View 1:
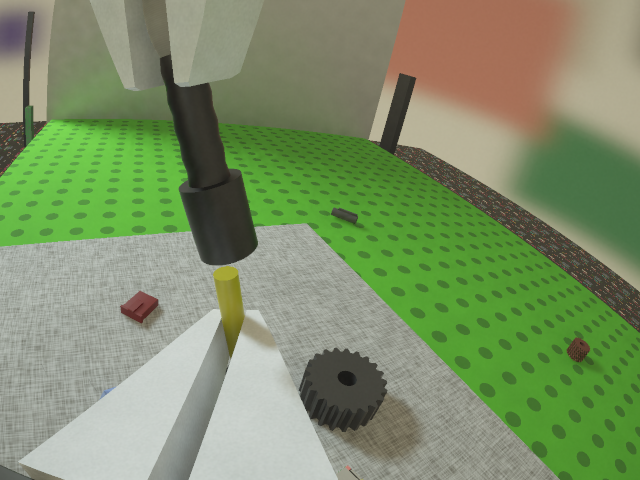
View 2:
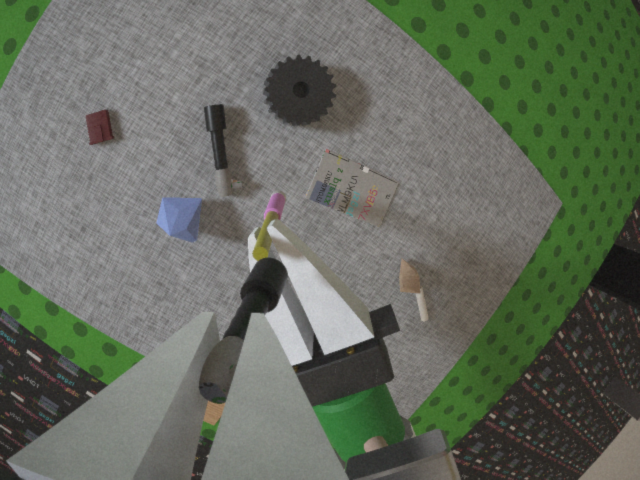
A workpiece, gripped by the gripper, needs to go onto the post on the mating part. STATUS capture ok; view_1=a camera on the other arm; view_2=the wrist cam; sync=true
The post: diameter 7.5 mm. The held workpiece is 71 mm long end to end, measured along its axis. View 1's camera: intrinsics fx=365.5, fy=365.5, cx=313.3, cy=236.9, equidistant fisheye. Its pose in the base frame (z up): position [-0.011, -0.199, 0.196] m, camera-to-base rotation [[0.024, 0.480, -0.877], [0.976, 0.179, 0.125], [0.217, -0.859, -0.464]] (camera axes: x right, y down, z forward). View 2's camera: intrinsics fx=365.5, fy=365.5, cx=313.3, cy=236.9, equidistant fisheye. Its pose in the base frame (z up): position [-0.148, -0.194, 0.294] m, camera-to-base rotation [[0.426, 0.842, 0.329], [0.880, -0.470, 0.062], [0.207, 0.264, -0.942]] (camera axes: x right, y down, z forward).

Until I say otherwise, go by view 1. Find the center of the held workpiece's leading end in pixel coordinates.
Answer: (229, 249)

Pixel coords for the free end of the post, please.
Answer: (225, 273)

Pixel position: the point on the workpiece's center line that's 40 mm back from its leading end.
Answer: (189, 93)

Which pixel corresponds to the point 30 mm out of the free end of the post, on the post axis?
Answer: (211, 173)

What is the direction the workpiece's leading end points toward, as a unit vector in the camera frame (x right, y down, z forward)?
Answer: [0.15, 0.88, 0.46]

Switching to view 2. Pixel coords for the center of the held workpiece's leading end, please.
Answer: (270, 273)

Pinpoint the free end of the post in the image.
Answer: (260, 254)

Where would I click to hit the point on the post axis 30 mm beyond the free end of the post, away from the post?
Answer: (250, 285)

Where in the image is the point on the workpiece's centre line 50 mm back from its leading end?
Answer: (234, 347)

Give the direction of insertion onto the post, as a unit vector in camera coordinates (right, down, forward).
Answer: [-0.01, -0.36, 0.93]

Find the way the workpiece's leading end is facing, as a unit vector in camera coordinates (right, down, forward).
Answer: [0.13, -0.40, 0.91]

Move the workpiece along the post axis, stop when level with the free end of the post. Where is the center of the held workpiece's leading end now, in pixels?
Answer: (273, 262)

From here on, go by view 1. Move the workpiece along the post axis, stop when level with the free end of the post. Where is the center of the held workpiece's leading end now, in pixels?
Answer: (234, 285)

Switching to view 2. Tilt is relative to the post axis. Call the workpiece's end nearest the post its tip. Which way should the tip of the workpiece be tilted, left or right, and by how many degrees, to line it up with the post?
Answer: Left, 7 degrees

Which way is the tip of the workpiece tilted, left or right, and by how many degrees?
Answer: Right, 7 degrees

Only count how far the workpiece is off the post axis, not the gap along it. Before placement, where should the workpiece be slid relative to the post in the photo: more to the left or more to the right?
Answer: It should be slid more to the left.

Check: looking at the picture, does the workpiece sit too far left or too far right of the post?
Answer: Too far right

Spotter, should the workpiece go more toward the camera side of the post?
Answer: Yes

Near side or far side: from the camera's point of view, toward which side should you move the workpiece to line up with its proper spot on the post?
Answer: Near side

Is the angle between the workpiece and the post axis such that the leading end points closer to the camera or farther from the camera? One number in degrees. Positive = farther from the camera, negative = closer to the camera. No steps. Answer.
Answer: -5

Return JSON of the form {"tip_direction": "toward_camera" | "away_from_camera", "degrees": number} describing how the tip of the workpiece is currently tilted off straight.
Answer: {"tip_direction": "toward_camera", "degrees": 5}

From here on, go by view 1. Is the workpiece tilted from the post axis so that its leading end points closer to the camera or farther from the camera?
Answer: closer

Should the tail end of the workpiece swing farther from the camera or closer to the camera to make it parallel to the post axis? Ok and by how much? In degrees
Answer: closer, 3 degrees
